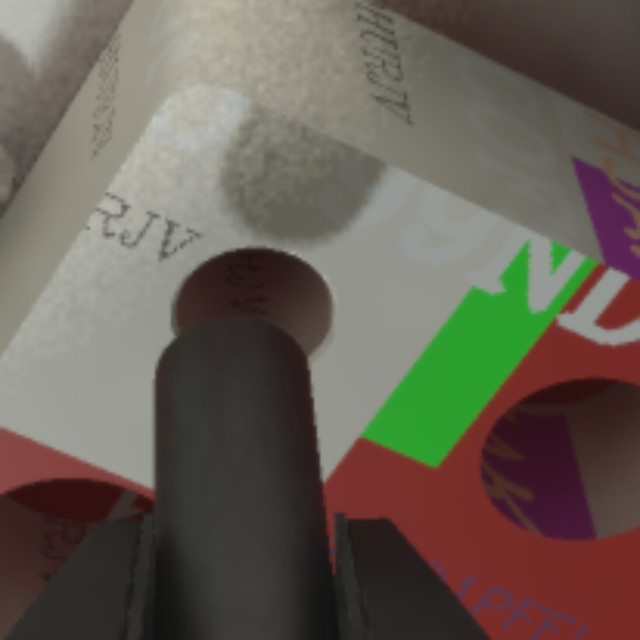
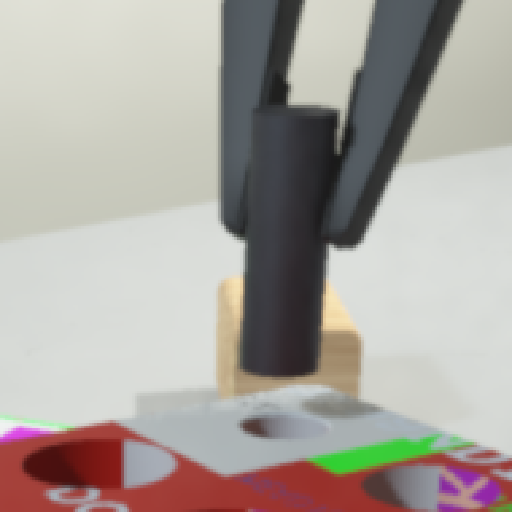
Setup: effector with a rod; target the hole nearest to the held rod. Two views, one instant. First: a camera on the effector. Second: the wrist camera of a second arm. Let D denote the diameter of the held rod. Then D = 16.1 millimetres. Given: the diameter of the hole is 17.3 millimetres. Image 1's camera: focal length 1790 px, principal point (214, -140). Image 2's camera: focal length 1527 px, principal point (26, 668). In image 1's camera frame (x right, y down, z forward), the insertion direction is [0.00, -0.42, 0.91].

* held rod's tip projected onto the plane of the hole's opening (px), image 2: (275, 422)
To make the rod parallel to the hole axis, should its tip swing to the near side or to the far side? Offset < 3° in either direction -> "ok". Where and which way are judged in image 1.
ok
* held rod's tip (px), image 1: (232, 378)
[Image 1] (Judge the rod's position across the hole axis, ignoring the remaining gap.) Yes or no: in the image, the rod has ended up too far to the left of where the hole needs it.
Yes
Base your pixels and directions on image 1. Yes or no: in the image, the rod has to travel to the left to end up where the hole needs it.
No
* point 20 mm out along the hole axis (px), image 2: (289, 327)
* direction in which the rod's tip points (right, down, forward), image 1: [-0.03, -0.43, 0.90]
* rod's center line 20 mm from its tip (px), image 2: (285, 265)
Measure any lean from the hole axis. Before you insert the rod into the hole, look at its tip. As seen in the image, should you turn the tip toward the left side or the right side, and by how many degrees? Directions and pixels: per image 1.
The right side, 2 degrees
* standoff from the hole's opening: 11.5 mm
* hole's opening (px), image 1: (254, 315)
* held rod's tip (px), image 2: (278, 366)
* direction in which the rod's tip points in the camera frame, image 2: [0.01, 0.89, 0.46]
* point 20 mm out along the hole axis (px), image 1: (259, 446)
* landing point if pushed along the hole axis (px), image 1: (231, 306)
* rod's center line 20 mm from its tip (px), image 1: (240, 526)
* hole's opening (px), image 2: (284, 425)
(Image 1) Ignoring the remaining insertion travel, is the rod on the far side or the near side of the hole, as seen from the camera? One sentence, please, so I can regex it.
It is on the near side.
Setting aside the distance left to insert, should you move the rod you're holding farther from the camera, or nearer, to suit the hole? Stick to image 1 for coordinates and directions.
Farther
